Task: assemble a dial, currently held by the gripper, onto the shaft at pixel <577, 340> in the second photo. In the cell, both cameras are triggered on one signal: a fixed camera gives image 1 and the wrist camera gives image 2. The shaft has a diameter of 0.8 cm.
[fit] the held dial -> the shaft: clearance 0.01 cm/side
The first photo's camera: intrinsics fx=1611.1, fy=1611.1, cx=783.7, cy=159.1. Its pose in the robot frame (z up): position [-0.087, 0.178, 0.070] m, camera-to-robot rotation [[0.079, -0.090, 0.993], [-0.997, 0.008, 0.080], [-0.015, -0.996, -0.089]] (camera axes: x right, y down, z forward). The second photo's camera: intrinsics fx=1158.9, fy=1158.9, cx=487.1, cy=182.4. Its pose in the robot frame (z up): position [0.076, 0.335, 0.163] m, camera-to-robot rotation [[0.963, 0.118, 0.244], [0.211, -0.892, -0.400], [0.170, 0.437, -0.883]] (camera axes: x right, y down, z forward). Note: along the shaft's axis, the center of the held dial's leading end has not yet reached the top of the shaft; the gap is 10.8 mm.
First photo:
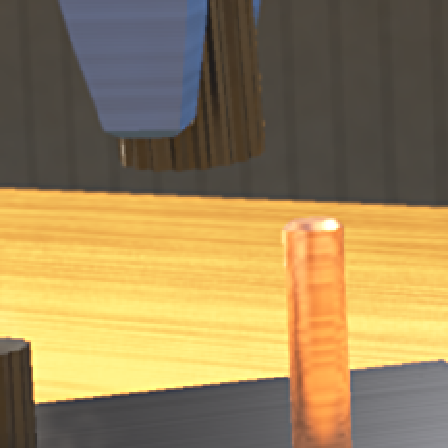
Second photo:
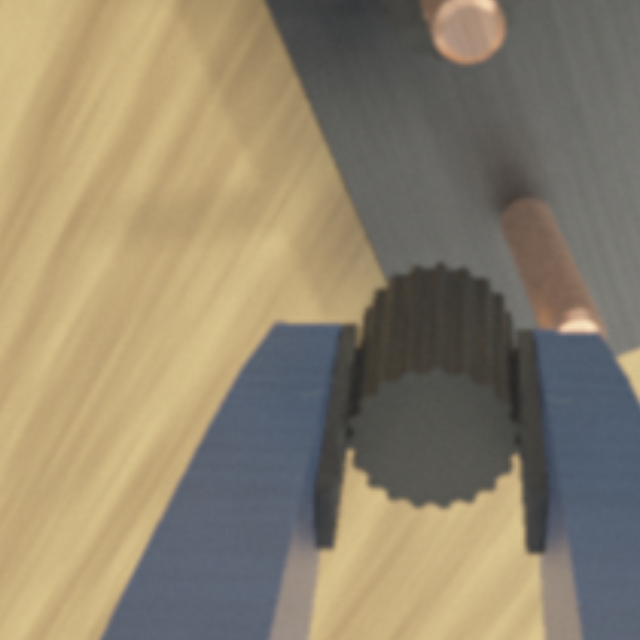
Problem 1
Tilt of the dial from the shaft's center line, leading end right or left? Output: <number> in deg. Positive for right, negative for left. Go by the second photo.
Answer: 8
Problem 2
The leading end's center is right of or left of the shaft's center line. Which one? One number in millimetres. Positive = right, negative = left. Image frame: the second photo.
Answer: -15.3
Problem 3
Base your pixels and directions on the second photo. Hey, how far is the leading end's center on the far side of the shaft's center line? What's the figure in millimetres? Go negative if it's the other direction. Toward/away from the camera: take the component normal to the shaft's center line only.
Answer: -16.0
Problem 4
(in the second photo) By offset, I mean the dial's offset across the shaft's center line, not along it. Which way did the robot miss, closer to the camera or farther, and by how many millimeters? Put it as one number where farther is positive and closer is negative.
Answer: -16.0 mm
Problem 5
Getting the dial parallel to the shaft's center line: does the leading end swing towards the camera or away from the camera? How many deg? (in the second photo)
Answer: 3° towards
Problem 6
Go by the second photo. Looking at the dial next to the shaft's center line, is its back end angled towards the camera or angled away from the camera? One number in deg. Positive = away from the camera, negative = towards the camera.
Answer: -3
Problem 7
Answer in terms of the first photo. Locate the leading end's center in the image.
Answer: (193, 154)
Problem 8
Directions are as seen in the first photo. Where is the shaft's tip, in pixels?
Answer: (312, 220)
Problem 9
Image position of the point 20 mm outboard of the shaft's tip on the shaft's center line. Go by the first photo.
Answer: (306, 73)
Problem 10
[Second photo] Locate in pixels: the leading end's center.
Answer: (437, 328)
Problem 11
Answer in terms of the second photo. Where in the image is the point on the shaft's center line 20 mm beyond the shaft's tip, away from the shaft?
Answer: (619, 439)
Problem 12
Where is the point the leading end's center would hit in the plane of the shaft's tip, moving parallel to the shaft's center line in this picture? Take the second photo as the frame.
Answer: (425, 279)
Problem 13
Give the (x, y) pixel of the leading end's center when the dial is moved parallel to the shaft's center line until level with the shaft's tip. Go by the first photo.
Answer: (197, 241)
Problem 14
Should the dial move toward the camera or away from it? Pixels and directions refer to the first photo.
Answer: away
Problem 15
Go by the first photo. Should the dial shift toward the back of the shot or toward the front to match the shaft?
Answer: Toward the back
